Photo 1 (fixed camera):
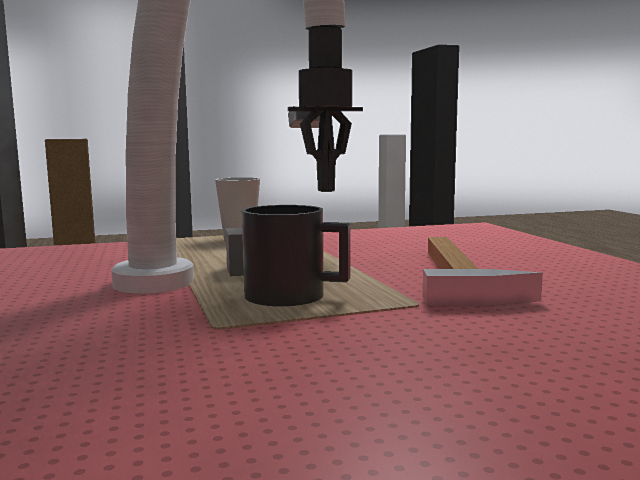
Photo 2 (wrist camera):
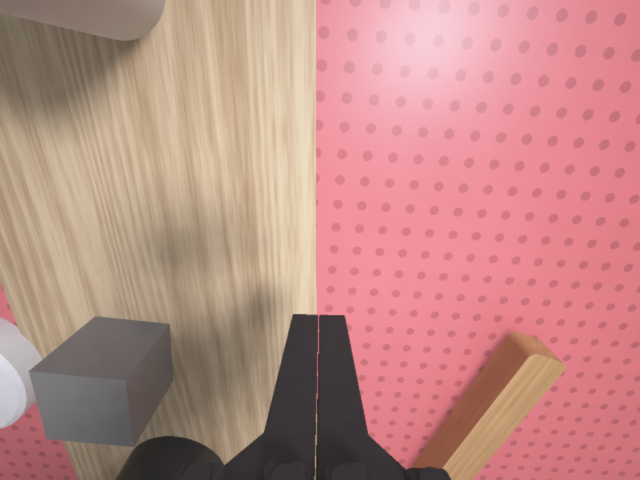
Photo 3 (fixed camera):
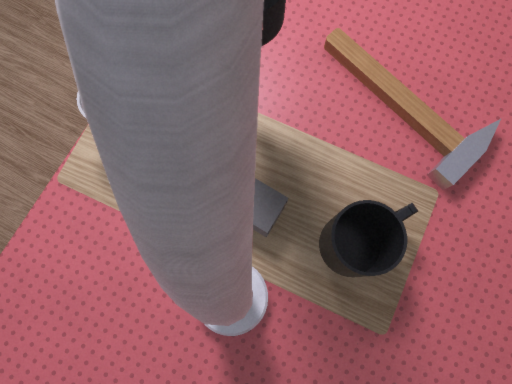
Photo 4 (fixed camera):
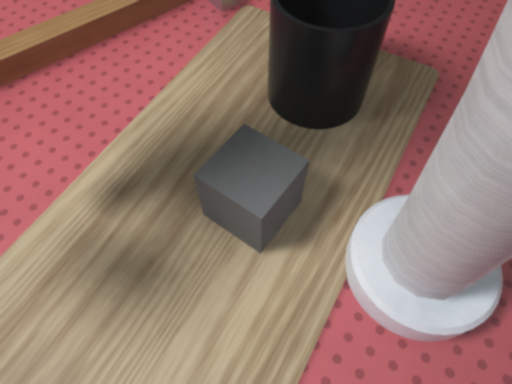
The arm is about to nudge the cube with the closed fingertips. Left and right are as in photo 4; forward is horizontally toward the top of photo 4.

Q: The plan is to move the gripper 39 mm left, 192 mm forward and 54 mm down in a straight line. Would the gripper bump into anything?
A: No
